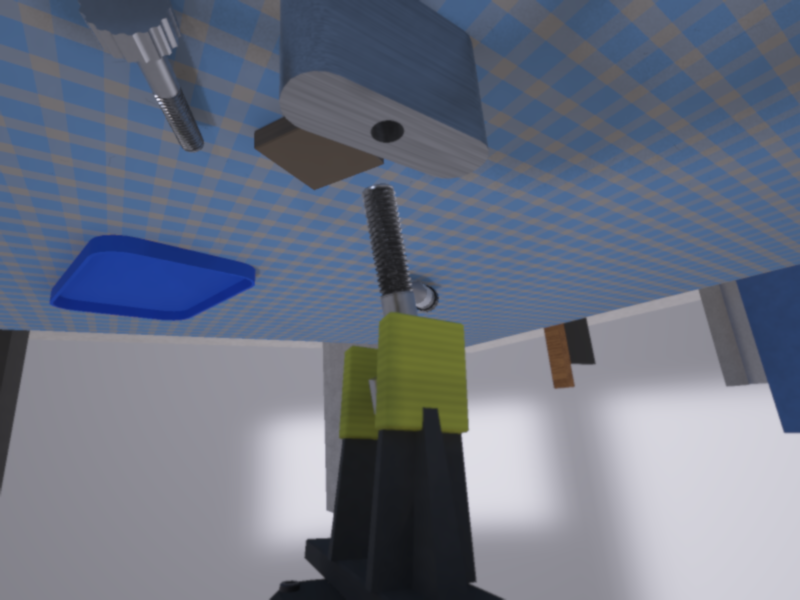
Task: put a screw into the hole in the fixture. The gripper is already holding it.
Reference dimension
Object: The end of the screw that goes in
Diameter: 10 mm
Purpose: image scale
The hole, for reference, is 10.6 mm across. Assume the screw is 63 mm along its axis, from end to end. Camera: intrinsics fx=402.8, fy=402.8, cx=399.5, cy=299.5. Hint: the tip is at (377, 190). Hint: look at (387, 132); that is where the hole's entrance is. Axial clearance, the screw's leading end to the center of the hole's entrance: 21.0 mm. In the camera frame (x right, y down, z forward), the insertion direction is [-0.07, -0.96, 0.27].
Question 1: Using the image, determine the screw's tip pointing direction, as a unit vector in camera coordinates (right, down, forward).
[-0.18, -0.98, 0.11]

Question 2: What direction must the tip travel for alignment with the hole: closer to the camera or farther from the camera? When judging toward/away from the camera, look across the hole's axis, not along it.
Farther

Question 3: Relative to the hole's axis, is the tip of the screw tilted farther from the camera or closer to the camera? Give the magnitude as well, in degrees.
9 degrees closer

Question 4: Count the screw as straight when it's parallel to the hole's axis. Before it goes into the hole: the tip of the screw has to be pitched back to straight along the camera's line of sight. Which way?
Away from the lens

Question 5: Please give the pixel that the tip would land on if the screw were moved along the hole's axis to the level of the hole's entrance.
(373, 129)

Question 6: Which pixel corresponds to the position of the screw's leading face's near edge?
(377, 183)

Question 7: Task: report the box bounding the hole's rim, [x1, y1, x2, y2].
[370, 120, 404, 142]

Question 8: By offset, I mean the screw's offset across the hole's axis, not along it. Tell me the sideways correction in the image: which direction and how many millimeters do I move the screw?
Right, 4.2 mm

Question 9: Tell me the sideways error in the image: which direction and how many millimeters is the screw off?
Left, 4.2 mm

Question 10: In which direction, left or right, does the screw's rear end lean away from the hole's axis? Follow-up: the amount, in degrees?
6 degrees right

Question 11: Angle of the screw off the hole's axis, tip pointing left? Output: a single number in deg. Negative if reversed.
+6

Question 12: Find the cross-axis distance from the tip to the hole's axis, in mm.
4.4

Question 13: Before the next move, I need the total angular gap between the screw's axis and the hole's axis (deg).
11
